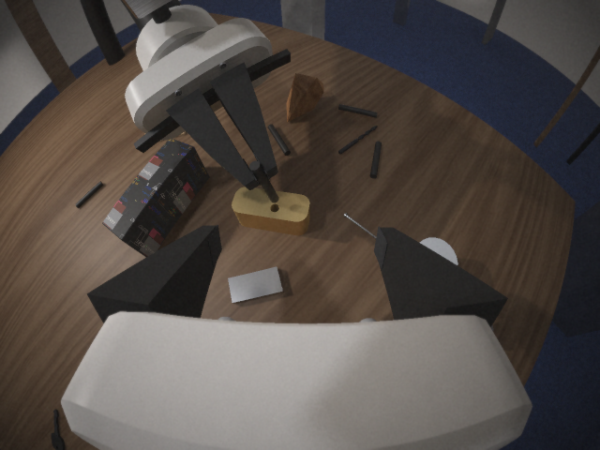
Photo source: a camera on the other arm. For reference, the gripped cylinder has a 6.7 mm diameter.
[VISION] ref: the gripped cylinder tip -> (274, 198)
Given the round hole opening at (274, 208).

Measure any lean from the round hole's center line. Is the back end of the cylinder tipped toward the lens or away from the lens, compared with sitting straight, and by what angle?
Toward the lens, 3°

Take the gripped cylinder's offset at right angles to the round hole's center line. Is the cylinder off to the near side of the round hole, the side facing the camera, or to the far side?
far

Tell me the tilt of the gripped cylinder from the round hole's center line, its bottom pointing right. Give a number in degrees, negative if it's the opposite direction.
+9

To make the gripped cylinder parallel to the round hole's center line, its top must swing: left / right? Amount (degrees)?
right, 9°
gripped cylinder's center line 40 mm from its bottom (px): (257, 170)
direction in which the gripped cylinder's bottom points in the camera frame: [0.18, 0.36, 0.92]
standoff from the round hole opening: 10 mm
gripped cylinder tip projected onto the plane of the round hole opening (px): (276, 205)
